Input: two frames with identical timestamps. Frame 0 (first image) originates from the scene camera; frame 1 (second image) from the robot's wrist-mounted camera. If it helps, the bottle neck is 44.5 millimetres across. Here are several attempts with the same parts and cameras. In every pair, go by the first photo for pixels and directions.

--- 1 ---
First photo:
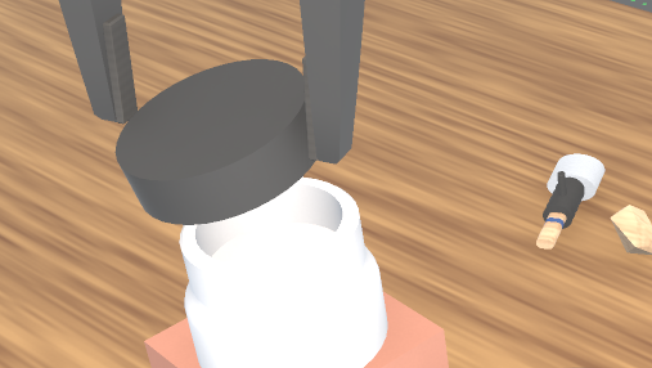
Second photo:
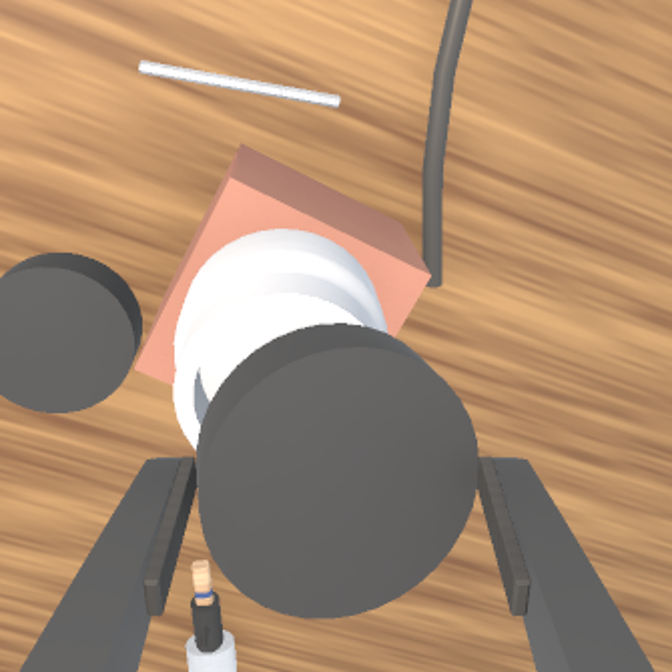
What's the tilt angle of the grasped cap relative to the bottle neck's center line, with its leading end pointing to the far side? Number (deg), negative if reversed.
1

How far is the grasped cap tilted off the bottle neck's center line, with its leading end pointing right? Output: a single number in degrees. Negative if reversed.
12

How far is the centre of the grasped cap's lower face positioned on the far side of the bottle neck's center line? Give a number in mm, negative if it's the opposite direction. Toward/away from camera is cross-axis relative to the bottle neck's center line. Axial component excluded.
6.4

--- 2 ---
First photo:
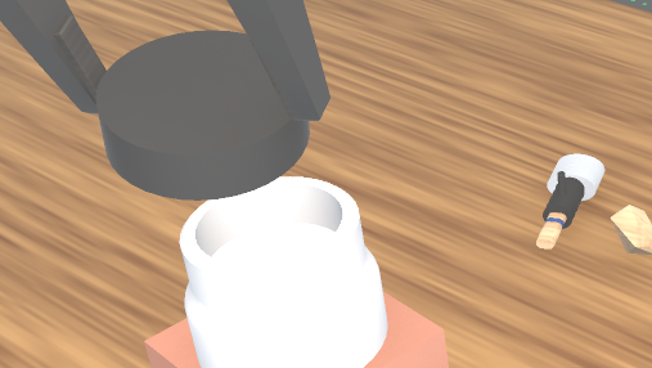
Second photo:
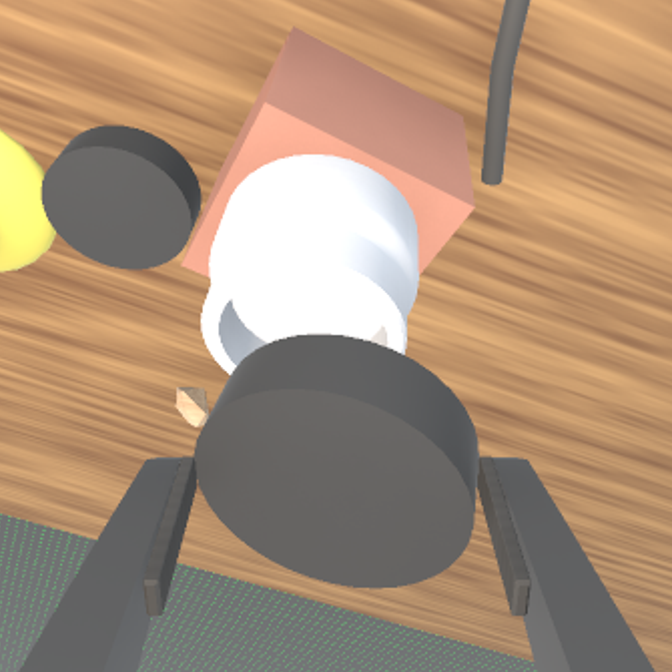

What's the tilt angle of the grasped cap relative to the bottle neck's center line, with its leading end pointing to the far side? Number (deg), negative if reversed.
10

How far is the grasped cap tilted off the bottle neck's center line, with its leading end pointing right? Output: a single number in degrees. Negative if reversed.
-4

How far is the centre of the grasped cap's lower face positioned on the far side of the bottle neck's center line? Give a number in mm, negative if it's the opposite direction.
5.5

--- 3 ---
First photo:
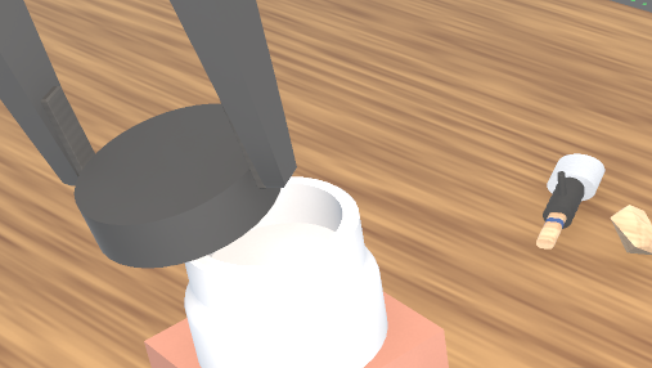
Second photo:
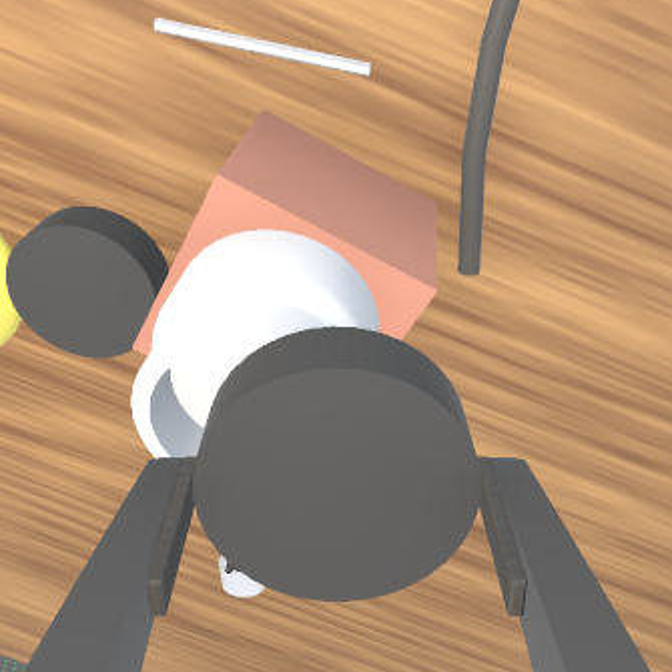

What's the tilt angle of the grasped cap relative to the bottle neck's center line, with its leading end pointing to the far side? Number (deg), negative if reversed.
1

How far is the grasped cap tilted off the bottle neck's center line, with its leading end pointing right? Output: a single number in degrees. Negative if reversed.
10

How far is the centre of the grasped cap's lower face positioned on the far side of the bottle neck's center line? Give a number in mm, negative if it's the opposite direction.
9.1

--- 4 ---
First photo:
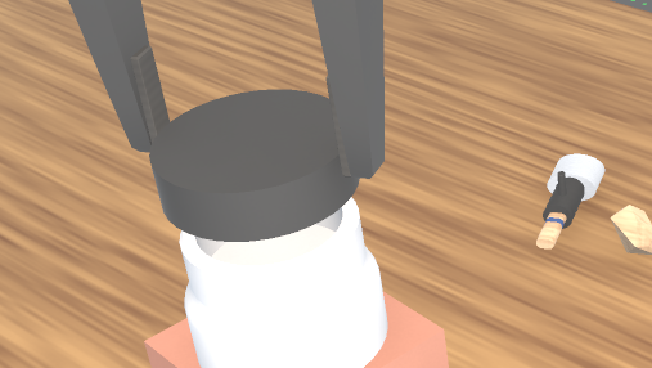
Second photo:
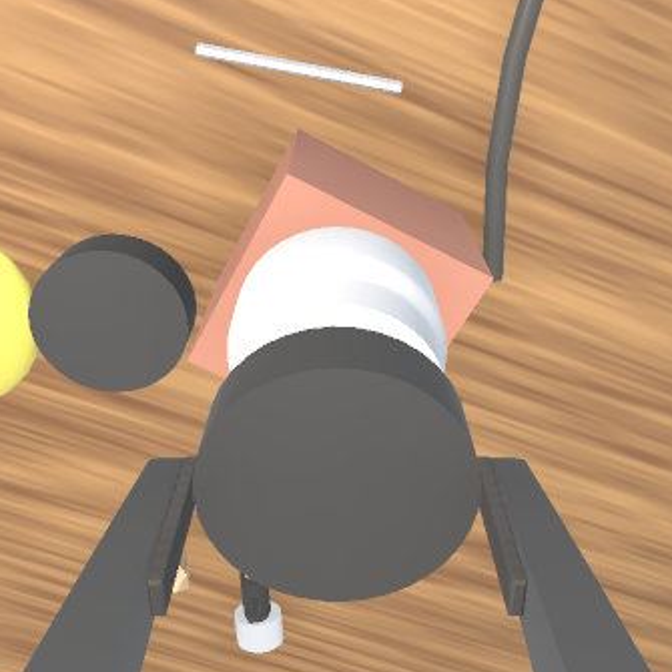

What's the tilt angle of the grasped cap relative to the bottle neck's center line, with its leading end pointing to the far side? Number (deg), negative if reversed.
0

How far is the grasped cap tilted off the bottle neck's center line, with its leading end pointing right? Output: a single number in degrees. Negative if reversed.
0

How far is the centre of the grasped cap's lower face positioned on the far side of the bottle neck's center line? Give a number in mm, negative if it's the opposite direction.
0.0
